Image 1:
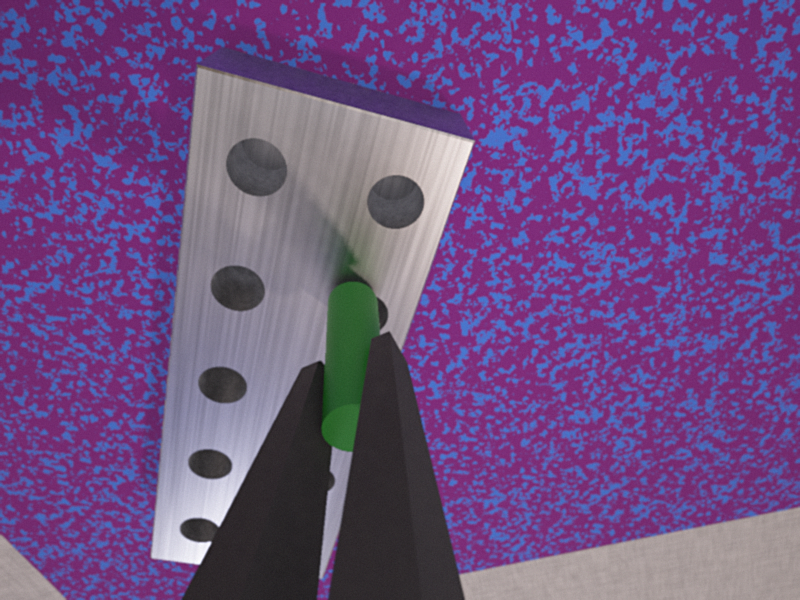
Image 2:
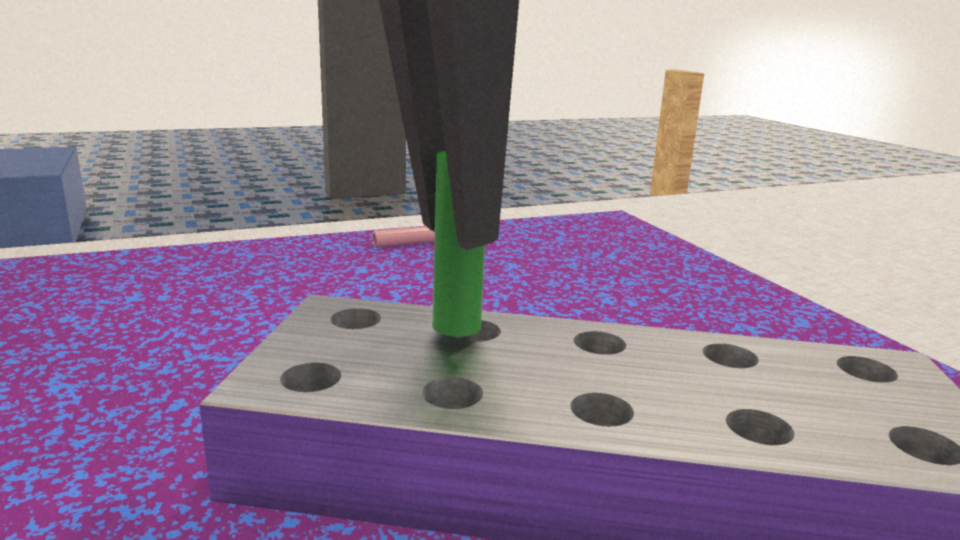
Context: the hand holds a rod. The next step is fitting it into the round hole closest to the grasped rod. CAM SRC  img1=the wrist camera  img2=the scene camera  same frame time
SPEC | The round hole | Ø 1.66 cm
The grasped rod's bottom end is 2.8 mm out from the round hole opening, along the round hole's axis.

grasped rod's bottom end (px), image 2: [456, 326]
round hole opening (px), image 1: [362, 315]
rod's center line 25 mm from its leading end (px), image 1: [353, 351]
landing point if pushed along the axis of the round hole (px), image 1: [352, 298]
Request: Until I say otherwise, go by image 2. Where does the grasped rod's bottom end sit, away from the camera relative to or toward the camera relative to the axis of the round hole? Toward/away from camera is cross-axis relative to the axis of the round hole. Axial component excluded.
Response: toward
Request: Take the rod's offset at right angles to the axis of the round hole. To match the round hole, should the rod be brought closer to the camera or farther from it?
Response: Farther
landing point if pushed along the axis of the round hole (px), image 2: [456, 334]
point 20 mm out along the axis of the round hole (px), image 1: [362, 352]
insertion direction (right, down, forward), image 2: [-0.04, 0.94, 0.35]
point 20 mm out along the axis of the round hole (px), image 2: [477, 272]
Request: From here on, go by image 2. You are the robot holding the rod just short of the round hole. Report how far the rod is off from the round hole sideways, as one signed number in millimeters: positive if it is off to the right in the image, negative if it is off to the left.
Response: -6.0 mm
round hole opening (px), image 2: [475, 330]
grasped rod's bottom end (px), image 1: [352, 303]
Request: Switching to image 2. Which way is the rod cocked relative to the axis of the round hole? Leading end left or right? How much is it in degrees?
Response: 0 degrees
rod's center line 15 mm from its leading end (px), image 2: [458, 281]
